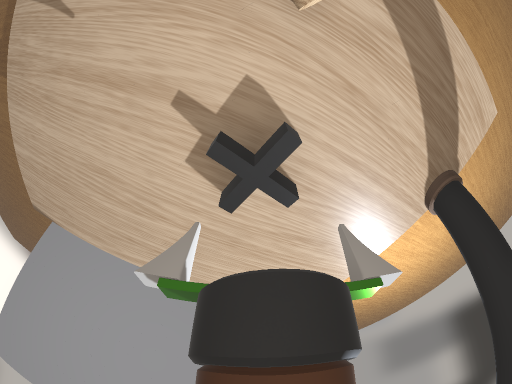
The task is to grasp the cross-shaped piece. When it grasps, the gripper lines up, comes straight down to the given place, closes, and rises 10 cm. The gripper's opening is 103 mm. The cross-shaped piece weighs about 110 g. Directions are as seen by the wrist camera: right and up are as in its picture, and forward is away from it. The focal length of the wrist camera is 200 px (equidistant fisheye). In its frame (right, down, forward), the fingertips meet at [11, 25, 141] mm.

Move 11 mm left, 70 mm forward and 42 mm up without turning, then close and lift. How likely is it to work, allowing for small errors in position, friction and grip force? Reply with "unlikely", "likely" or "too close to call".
unlikely

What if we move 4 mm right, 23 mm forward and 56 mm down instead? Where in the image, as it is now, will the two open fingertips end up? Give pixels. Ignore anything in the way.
[215, 281] and [328, 281]

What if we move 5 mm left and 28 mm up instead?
[193, 186] and [333, 189]

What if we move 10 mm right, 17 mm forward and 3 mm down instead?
[218, 225] and [341, 226]

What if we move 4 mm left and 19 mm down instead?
[196, 249] and [331, 251]
